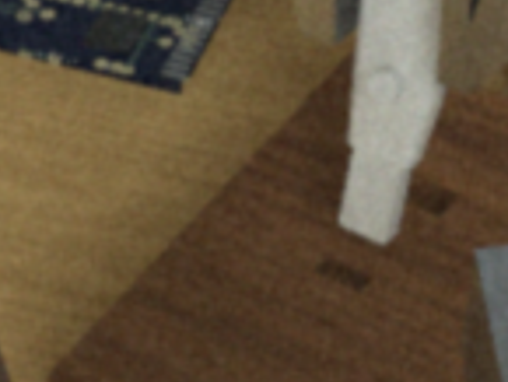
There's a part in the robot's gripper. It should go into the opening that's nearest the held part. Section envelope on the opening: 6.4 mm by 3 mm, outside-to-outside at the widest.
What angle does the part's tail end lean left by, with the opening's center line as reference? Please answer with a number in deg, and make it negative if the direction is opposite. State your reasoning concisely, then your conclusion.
Tip at (367, 229)
20 mm back along its center line: (400, 78)
If it were straight, that would be at (382, 99)
The difference has a component of 15.9 px right
At about 9.28 px/mm, that's 15.9 / 9.28 = 1.7 mm
Its tail end leans asin(1.7 / 20) = 5° that way, so its tip points left
So: -5
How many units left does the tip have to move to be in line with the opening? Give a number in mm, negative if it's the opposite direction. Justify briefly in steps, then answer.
Tip at (367, 229), opening at (343, 271)
Gap along the axis ≈ 9.6 mm
Pushed straight in, it lands at (361, 286)
Its miss has a component of 18.7 px right
Scale that way ≈ 8.41 px/mm
Offset = 18.7 / 8.41 = 2.2 mm
So: 2.2
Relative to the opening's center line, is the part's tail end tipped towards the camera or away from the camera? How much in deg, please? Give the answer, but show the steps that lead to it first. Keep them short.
Tip at (367, 229)
20 mm back along its center line: (400, 78)
If it were straight, that would be at (382, 99)
The difference has a component of 26.4 px away from the camera
At about 6.08 px/mm, that's 26.4 / 6.08 = 4.3 mm
Its tail end leans asin(4.3 / 20) = 12° that way, so its tip points towards the camera
So: 12 degrees away
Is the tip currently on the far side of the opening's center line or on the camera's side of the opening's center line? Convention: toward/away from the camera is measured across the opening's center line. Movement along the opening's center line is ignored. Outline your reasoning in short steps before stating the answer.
Tip at (367, 229), opening at (343, 271)
Gap along the axis ≈ 9.6 mm
Pushed straight in, it lands at (361, 286)
Its miss has a component of 12.5 px towards the camera
Scale that way ≈ 6.16 px/mm
Offset = 12.5 / 6.16 = 2.0 mm
So: Camera's side
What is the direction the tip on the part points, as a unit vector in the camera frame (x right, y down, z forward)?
[-0.14, 0.83, 0.54]
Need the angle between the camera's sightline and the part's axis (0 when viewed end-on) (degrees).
57
